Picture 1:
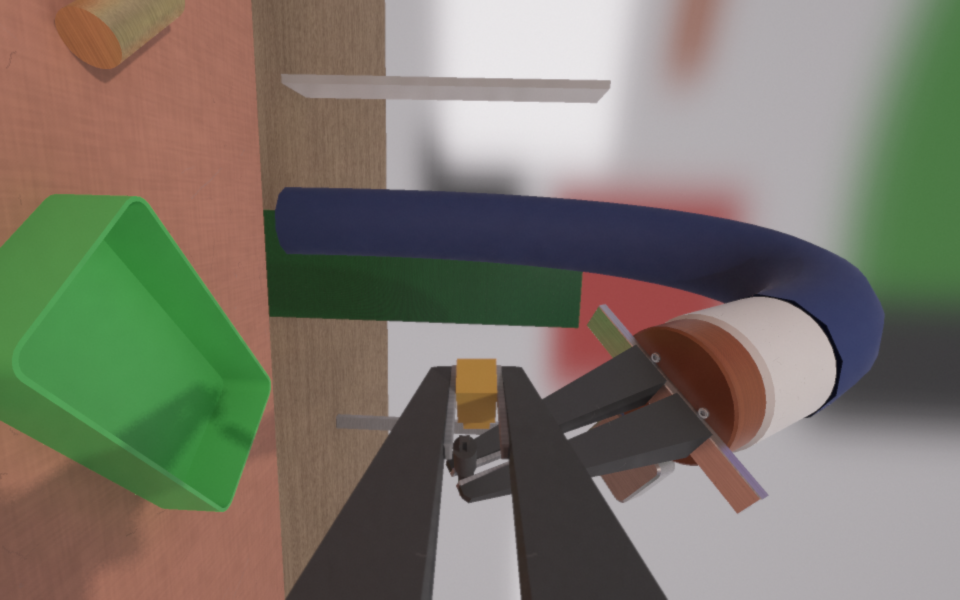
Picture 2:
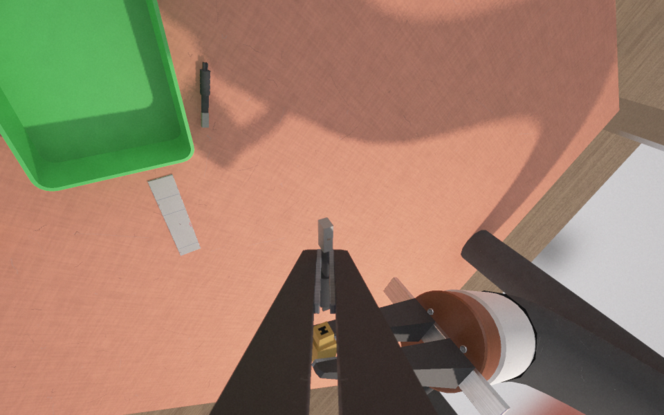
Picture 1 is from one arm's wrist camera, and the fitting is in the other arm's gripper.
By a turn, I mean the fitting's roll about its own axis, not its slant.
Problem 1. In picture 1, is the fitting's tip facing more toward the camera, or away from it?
Toward
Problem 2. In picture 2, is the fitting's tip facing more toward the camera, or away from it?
Away
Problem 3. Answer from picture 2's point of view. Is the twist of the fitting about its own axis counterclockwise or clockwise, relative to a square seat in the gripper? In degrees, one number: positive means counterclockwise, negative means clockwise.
25
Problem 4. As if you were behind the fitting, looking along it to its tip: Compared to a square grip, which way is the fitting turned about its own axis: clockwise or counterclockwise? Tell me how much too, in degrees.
25° counterclockwise
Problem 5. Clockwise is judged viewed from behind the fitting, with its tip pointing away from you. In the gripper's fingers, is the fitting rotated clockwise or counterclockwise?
Counterclockwise
